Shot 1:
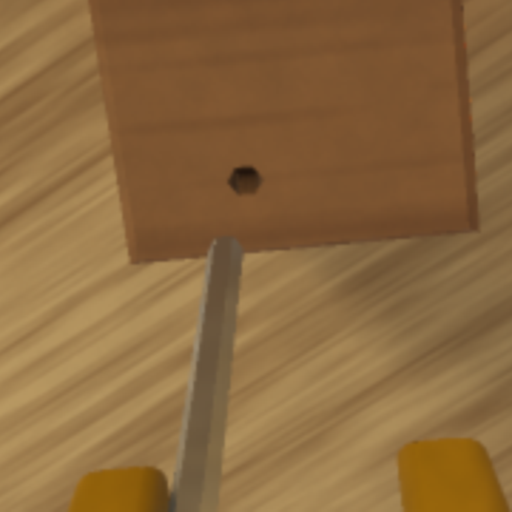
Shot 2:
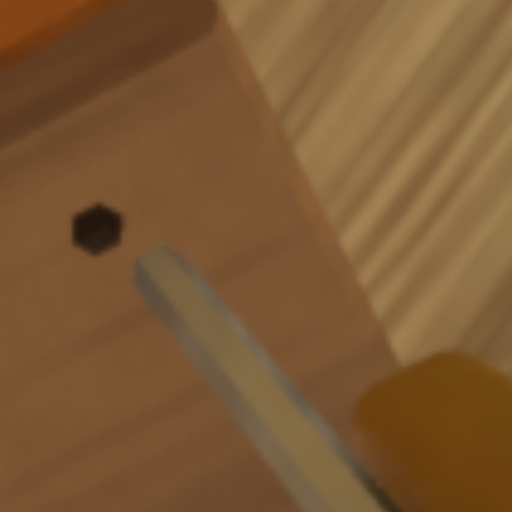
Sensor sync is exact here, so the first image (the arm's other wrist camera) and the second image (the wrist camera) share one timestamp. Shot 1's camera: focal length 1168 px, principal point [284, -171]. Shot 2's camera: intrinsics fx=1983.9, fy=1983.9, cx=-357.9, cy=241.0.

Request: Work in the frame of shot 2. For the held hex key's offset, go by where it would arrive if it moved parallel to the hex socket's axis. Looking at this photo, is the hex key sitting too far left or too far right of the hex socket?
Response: It's sitting too far right.
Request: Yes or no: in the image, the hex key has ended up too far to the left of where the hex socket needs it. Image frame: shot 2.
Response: No
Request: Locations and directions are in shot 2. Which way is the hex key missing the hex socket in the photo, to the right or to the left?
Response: It's missing it to the right.
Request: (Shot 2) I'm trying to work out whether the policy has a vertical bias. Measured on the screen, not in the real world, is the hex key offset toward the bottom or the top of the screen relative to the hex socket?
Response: Top
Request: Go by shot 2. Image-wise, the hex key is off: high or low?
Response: High
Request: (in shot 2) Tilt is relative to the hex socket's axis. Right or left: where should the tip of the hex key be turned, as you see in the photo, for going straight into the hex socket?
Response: right
